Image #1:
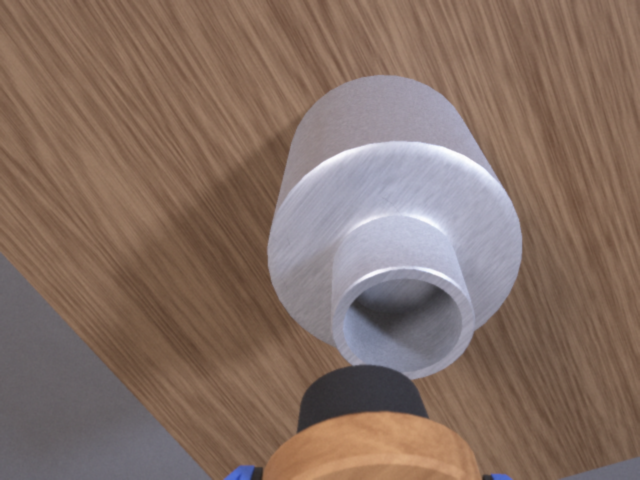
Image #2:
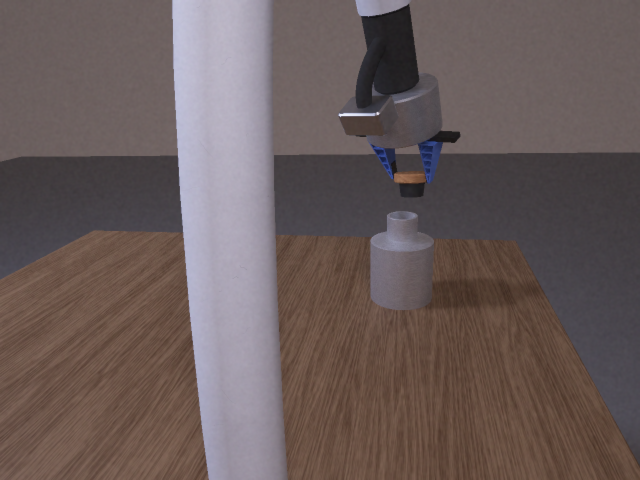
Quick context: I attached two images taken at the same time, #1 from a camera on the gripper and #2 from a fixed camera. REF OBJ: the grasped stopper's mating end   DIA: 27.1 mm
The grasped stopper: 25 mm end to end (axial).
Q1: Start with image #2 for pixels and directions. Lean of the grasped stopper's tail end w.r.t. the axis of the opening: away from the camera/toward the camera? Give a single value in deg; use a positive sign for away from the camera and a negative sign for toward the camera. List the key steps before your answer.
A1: If it were straight, the grasped stopper would be seen about 76° from end-on
It's seen about 82° from end-on
Its tail end leans 82 - 76 = 6° away from the camera, so its leading end points toward the camera
Final answer: 6
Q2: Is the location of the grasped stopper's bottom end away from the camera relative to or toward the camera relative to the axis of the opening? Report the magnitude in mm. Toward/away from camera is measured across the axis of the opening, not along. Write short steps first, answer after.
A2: Image #2: leading end at [411, 195], opening at [402, 215]
Image #1: leading end at [360, 406], opening at [402, 327]
Let g be the gap along the axis, d the offset away from image #2's camera, and s the offset to the right in image #2
s ≈ 9.9 mm
In image #2 it looks 21.4 mm out along the axis: 0.96 g + 0.29 d = 21.4
In image #1 it looks 14.6 mm out along the axis: 0.63 g + 0.74 d + 0.25 s = 14.6
Solving: g = 23.3 mm, d = -3.5 mm
Final answer: Toward, 3.5 mm
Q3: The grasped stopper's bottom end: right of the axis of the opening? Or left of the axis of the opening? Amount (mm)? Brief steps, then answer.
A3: Leading end at [411, 195], opening at [402, 215]
Gap along the axis ≈ 23.4 mm
Pushed straight in, it lands at [411, 216]
Its miss has a component of 9.1 px right
Scale that way ≈ 0.92 px/mm
Offset = 9.1 / 0.92 = 9.9 mm
Final answer: Right, 9.9 mm
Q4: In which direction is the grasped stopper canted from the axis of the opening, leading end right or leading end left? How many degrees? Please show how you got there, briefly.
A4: Leading end at [411, 195]
20 mm back along its center line: [411, 177]
If it were straight, that would be at [412, 177]
The difference has a component of 0.6 px left
At about 0.95 px/mm, that's 0.6 / 0.95 = 0.6 mm
Its tail end leans asin(0.6 / 20) = 2° that way, so its leading end points right
Final answer: Right, 2 deg
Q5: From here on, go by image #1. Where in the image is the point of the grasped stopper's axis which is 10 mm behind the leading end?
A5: [365, 450]
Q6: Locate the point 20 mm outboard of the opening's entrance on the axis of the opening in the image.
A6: [411, 389]
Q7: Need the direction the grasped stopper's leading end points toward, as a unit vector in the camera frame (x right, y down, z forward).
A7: [-0.04, -0.56, 0.83]
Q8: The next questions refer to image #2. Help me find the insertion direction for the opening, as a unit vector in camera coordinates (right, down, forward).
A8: [0.04, 0.94, 0.33]
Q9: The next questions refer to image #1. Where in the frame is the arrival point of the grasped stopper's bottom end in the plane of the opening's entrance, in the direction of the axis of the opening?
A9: [358, 332]
